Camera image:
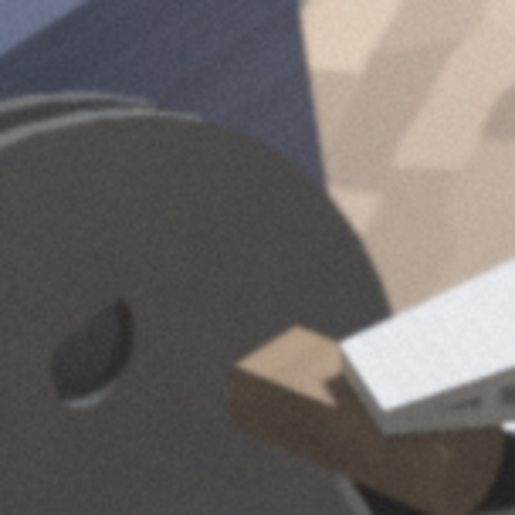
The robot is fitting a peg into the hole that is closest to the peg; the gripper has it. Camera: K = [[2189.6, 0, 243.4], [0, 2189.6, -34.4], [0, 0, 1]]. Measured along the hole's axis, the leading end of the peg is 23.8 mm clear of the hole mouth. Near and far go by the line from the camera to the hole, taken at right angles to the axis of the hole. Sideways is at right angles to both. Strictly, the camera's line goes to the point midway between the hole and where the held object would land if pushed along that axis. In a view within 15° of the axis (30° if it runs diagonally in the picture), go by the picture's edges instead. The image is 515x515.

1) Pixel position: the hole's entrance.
x=93, y=350
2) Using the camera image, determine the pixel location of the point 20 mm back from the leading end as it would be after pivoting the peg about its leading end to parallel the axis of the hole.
x=387, y=425
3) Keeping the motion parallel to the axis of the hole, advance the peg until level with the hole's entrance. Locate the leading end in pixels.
x=123, y=317
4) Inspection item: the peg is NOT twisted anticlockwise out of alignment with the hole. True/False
True
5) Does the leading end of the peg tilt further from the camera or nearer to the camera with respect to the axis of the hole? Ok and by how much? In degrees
nearer, 3 deg
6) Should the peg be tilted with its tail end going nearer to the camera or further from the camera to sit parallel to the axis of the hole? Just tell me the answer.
nearer
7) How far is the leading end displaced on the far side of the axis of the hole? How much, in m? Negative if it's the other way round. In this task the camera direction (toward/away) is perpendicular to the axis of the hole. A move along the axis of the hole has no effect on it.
0.003
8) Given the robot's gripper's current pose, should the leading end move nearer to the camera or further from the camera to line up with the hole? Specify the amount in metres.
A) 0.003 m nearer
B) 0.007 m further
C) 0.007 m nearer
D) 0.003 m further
A
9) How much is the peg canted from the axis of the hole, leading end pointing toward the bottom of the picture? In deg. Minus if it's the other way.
0
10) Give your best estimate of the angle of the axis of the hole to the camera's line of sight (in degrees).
50 deg
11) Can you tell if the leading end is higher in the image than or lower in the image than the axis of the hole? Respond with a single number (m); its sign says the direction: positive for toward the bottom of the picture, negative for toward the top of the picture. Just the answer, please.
-0.005
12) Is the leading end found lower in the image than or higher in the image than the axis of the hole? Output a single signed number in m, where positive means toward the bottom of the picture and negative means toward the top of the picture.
-0.005
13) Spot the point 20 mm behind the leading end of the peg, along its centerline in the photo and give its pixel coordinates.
x=392, y=427
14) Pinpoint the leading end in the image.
x=260, y=373
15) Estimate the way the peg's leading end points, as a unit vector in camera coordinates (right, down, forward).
[-0.78, -0.21, 0.59]
